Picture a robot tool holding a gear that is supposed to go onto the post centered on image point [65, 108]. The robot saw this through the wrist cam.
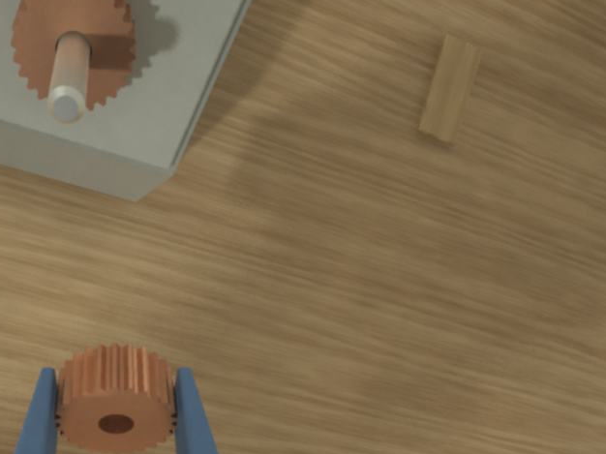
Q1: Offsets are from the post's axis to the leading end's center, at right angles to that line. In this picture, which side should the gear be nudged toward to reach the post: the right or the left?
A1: It should be nudged toward the left.

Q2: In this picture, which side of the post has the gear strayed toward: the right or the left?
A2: It has strayed toward the right.

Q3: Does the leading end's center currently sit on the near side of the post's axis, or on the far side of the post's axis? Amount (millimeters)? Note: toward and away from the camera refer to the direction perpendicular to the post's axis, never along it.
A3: 53.0 mm to the far side

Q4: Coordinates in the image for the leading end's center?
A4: (116, 381)

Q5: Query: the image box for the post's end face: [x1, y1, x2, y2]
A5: [53, 95, 78, 120]

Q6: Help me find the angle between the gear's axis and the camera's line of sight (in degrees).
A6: 52

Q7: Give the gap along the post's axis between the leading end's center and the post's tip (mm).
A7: 21.2

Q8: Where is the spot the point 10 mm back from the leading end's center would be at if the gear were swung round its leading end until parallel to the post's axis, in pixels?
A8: (116, 417)

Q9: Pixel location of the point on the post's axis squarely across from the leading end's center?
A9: (57, 170)
